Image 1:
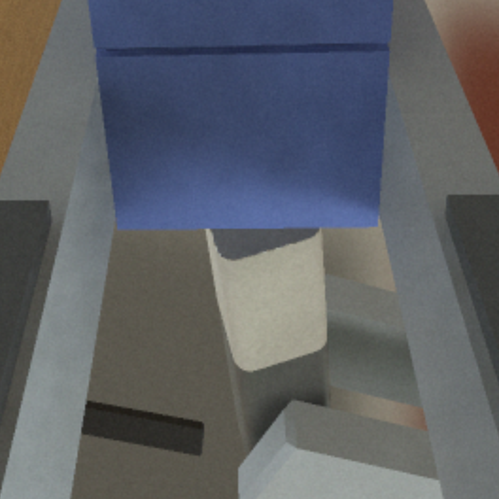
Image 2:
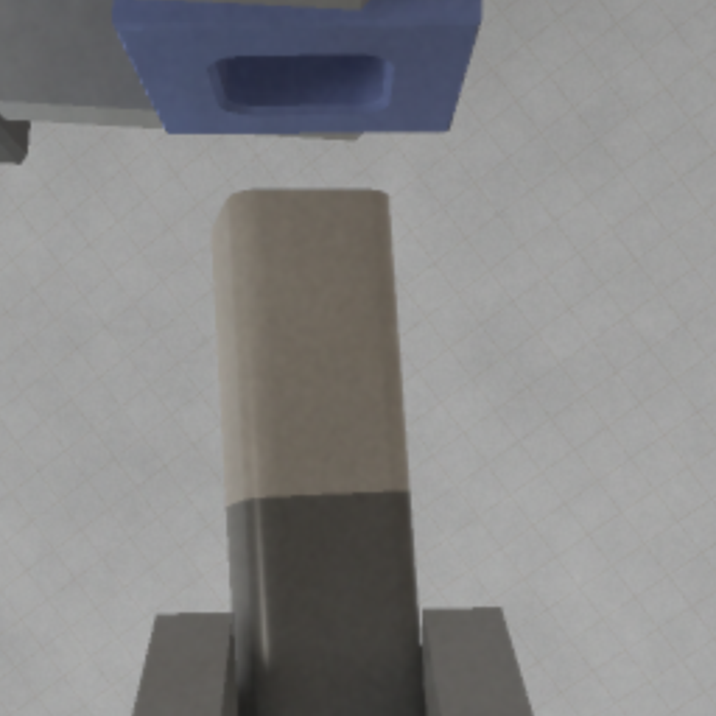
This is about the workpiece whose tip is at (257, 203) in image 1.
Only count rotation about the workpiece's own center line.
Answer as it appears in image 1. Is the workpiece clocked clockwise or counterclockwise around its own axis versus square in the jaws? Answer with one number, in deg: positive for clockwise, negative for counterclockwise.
-13.8

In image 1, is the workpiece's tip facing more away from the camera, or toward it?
Toward
